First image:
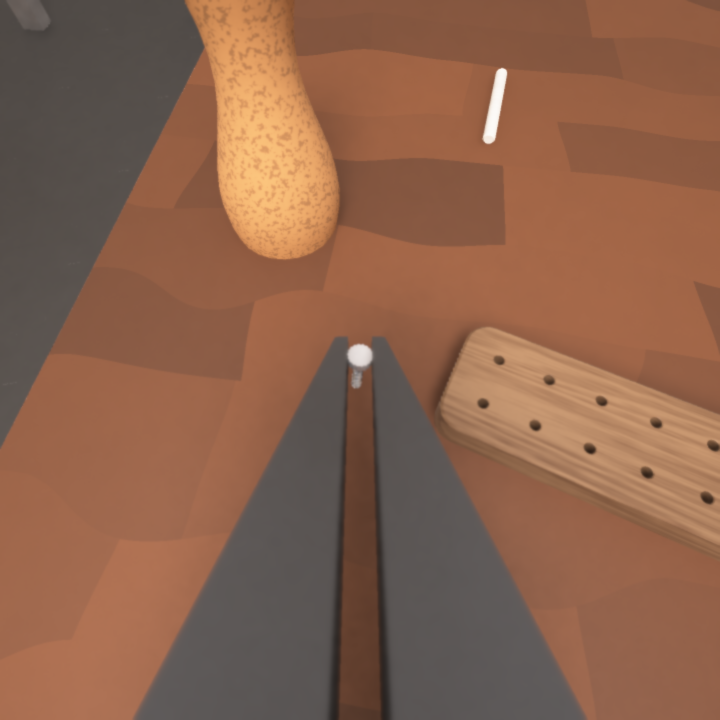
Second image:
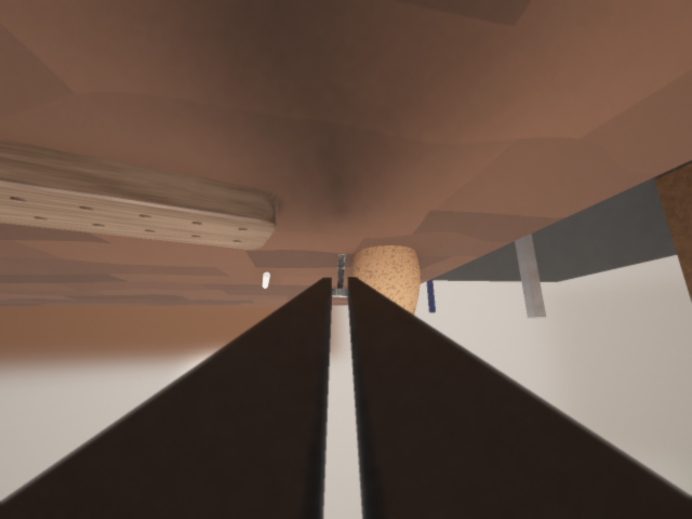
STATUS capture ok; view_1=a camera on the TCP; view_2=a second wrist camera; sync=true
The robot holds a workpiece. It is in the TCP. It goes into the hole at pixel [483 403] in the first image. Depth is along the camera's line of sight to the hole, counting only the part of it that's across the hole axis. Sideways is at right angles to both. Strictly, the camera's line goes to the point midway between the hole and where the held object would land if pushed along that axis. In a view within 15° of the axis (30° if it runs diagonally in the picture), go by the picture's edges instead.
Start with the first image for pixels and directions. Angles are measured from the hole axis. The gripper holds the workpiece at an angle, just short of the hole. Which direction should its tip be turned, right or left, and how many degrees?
Right, 2.3 degrees

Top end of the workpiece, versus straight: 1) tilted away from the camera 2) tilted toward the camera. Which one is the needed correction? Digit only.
2

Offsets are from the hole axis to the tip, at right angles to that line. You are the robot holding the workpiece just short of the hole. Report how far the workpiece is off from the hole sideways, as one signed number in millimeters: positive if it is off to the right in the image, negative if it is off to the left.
-40.7 mm
